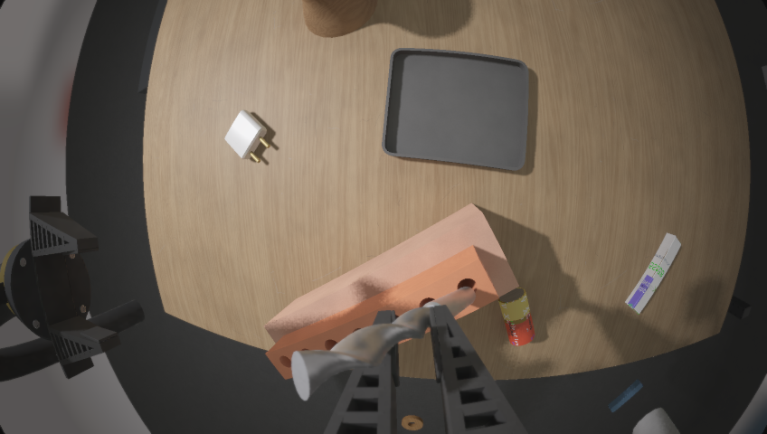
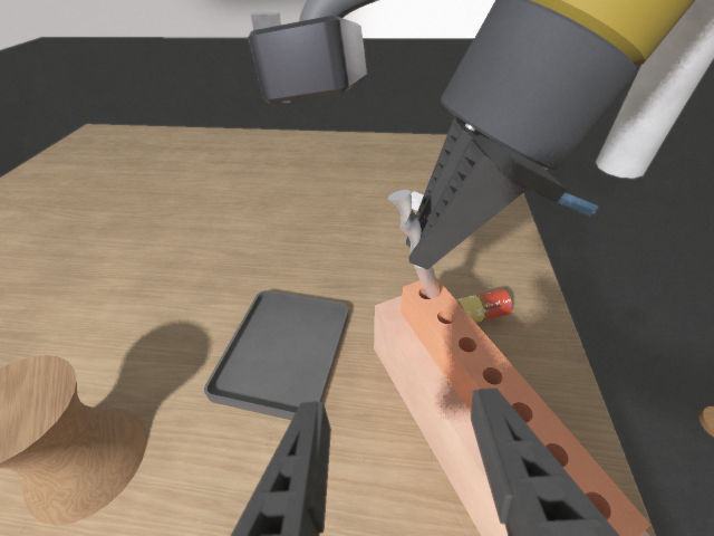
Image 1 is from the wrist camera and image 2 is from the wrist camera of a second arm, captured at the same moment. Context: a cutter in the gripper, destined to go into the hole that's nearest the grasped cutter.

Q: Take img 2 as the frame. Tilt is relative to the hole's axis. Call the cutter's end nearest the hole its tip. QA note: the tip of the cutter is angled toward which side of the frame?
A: Right
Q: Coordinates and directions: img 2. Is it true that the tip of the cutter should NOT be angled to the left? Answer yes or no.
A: no
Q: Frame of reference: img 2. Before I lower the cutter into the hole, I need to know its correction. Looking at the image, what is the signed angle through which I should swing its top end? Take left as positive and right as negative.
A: -11°
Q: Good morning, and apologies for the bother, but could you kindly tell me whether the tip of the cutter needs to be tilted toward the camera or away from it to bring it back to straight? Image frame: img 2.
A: Toward
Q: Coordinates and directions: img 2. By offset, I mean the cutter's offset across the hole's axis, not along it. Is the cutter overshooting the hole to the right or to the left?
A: right
